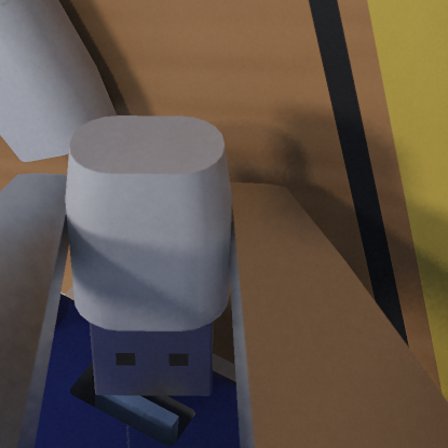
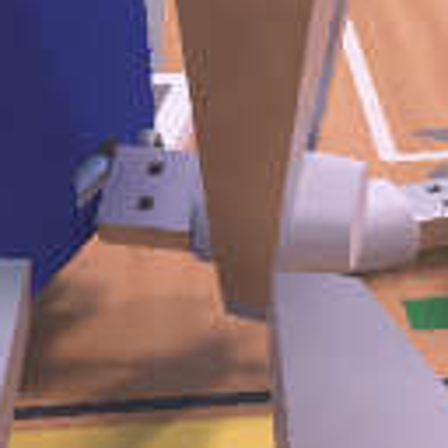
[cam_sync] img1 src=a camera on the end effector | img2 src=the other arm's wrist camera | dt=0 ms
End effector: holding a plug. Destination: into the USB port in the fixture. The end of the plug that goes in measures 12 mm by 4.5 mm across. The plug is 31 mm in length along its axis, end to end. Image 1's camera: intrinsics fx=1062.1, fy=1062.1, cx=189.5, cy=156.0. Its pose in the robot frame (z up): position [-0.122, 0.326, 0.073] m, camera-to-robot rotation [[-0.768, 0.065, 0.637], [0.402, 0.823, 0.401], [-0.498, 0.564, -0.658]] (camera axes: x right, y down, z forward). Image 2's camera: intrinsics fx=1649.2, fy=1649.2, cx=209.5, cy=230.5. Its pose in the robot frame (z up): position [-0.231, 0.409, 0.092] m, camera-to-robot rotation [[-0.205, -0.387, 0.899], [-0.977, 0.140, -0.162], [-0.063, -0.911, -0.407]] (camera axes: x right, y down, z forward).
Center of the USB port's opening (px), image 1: (132, 401)
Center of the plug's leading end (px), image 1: (154, 380)
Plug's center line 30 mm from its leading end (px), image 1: (147, 150)
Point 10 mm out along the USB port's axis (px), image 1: (133, 342)
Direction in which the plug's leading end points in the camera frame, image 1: [0.00, 0.79, 0.61]
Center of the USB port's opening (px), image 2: (97, 169)
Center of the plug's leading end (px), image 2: (108, 193)
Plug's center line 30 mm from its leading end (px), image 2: (353, 214)
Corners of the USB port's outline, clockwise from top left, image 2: (74, 169), (115, 131), (119, 170), (78, 210)
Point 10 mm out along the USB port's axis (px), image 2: (174, 175)
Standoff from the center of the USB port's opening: 1.7 mm
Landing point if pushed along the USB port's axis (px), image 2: (95, 192)
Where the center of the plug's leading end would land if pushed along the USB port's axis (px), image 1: (153, 389)

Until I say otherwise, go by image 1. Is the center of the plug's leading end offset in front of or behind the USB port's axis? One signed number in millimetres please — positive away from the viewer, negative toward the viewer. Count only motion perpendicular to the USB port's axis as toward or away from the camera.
1.6

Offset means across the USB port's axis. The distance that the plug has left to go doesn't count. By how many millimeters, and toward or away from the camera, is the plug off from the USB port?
1.6 mm away from the camera.

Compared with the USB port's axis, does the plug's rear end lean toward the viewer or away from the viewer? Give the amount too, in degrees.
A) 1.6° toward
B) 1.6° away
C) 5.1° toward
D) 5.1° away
D

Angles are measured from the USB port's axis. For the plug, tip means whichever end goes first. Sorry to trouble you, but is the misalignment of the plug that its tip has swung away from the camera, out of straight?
No

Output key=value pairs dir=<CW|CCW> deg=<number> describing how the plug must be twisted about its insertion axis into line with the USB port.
dir=CW deg=29.3

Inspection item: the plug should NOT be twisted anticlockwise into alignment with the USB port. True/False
True

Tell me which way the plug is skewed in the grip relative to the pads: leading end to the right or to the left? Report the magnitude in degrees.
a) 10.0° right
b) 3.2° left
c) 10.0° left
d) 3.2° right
d

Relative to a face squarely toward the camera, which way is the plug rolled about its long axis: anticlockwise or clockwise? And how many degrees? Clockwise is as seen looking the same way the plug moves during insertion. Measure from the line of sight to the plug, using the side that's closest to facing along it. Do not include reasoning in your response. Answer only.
Clockwise, 3.3°

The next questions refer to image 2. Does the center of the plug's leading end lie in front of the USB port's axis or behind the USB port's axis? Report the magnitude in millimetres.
0.0 mm

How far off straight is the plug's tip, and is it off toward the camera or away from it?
5.9°, toward the camera

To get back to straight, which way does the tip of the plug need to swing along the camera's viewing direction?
Away from the camera
